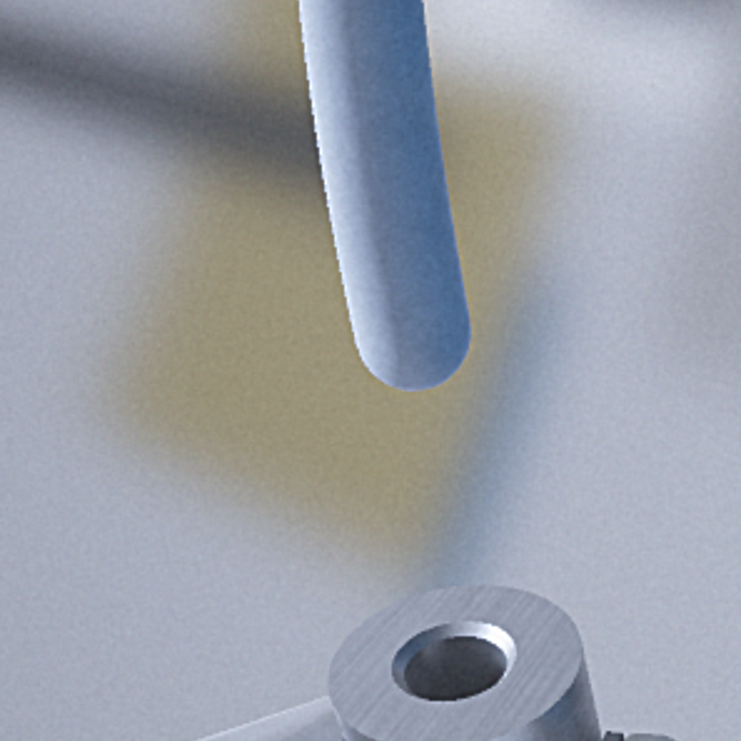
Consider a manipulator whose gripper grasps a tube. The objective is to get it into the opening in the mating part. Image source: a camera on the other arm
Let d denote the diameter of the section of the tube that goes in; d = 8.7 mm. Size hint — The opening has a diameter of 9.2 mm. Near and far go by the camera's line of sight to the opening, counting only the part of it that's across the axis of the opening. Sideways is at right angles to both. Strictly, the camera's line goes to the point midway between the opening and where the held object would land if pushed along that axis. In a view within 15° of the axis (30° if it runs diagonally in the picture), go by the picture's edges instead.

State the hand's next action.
Swing the tube's back end 2° right and 3° towards the camera, pivoting on its tip. Move the tube 2.7 mm left and 1.6 mm away from the camera. Then guide it straight in.
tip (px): (425, 385)
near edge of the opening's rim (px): (461, 692)
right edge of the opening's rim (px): (504, 648)
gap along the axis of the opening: 25.5 mm
